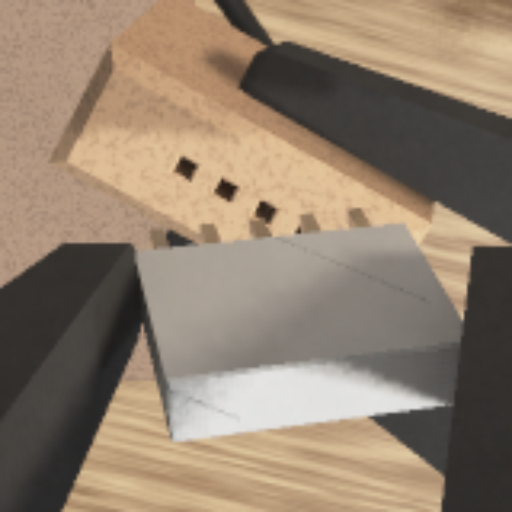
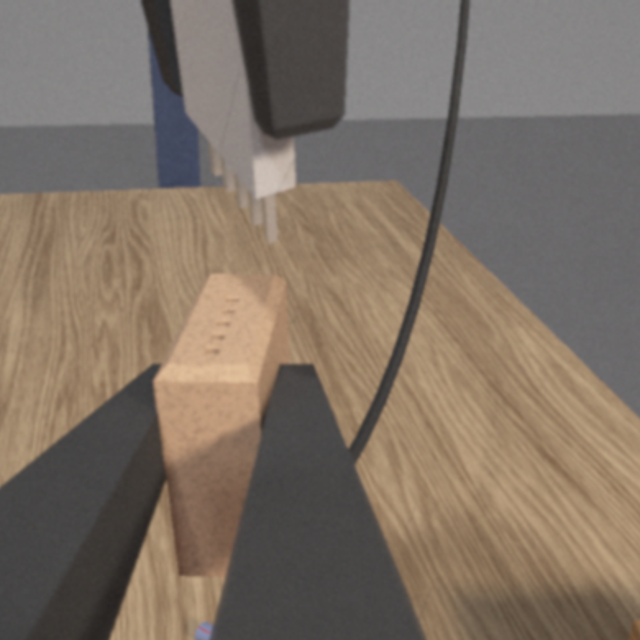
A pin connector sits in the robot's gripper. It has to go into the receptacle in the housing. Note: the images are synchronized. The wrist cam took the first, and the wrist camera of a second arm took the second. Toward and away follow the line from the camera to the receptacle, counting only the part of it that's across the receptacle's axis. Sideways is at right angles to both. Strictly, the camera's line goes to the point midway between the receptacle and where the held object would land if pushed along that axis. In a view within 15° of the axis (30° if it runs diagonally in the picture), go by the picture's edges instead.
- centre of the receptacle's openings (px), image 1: (264, 212)
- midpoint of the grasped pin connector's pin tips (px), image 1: (257, 225)
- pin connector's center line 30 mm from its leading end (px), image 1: (311, 356)
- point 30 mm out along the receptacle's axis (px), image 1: (226, 295)
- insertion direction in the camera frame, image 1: [-0.03, -0.34, 0.94]
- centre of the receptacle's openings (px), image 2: (222, 322)
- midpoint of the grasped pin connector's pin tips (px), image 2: (243, 204)
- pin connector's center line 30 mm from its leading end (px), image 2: (225, 14)
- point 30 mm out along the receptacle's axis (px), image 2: (207, 141)
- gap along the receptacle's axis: 20.1 mm
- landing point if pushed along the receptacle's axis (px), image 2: (250, 321)
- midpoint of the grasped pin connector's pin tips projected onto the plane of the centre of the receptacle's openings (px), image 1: (279, 176)
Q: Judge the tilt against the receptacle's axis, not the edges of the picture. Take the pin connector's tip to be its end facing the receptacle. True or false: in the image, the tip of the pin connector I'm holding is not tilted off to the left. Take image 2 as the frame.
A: True
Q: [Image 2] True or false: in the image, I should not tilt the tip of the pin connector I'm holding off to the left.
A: False
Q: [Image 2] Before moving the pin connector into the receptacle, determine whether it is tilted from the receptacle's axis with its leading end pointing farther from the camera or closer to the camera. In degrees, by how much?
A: farther, 18°
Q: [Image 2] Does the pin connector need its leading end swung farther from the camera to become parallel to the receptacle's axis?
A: no
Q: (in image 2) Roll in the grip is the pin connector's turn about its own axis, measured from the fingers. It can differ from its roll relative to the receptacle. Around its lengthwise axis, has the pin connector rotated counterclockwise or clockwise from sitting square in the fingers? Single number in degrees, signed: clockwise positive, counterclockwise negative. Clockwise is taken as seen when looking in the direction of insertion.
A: 1
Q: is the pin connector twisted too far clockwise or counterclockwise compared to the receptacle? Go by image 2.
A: counterclockwise
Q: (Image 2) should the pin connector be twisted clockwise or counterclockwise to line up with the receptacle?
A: clockwise
